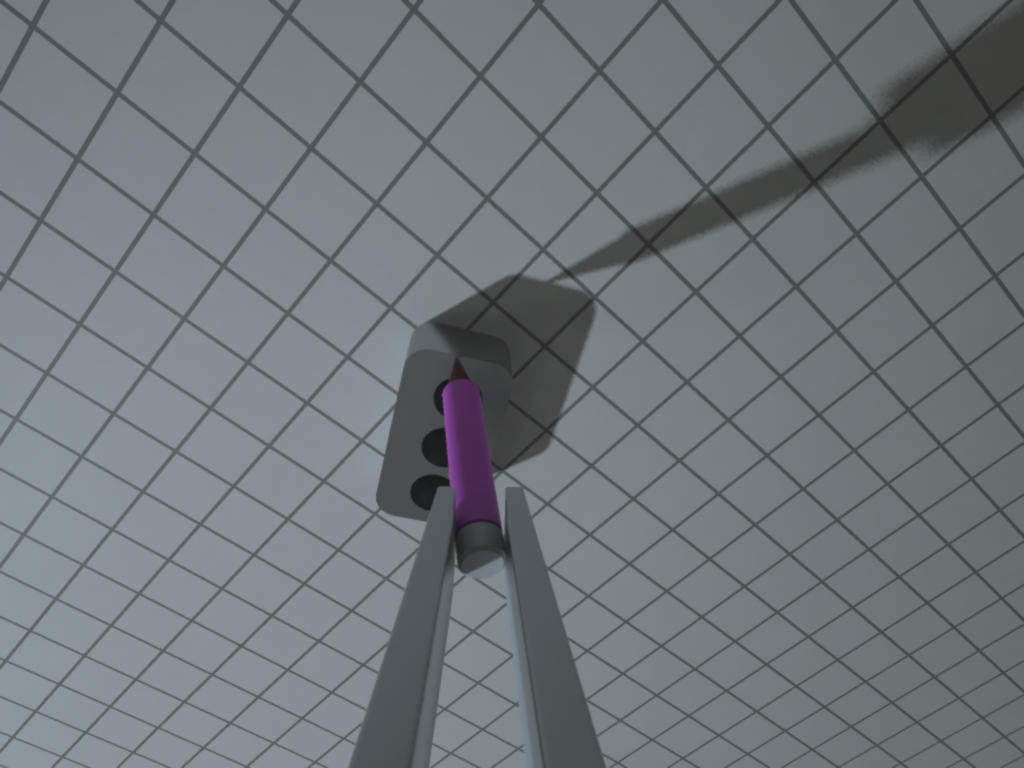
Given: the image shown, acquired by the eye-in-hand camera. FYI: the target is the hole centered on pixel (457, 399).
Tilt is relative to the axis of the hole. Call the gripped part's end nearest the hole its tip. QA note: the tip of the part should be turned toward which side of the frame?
Right
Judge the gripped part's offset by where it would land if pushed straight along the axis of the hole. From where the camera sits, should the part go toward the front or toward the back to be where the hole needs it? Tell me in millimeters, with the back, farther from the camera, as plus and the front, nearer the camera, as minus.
+16.7 mm
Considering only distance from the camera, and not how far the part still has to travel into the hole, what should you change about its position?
Move it farther from the camera
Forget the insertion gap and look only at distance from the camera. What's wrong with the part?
Too close to the camera.
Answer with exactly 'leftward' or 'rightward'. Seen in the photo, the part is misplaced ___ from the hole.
leftward
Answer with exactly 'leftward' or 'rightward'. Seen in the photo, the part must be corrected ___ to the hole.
rightward
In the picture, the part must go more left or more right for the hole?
More right
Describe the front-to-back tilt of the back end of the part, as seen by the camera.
Leaning away from the camera
